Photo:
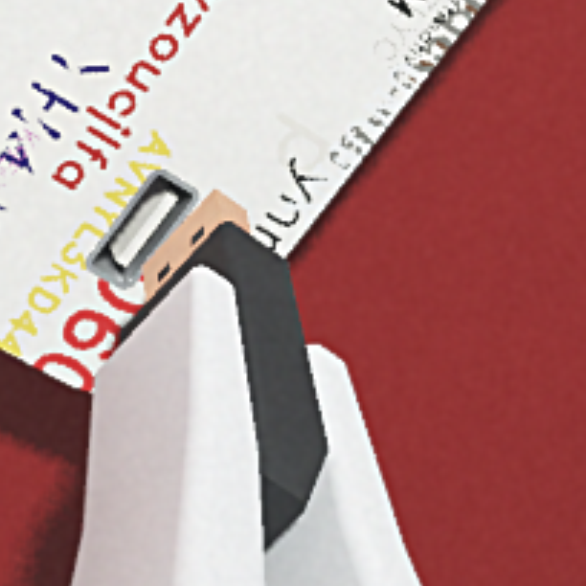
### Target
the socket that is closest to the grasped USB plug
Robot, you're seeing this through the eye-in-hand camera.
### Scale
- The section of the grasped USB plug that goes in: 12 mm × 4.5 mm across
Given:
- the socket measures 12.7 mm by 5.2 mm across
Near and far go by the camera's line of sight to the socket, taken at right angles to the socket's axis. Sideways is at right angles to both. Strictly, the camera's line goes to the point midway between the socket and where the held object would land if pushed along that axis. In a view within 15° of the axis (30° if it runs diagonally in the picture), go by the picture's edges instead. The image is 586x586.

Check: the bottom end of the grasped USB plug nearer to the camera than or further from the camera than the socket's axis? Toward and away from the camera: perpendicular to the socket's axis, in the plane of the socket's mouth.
nearer
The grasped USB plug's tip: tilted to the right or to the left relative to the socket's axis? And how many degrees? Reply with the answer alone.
right, 11°
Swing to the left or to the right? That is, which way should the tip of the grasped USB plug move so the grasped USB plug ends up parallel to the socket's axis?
left
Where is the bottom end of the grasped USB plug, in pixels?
[194, 238]
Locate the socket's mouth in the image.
[142, 229]
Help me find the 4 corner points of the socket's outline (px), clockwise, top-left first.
[158, 173], [194, 195], [126, 285], [89, 264]
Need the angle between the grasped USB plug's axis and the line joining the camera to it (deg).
29°
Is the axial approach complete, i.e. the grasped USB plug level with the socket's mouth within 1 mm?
no
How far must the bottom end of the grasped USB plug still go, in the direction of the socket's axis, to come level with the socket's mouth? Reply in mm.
11 mm
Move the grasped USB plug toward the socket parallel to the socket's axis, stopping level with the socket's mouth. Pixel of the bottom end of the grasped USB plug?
[169, 195]
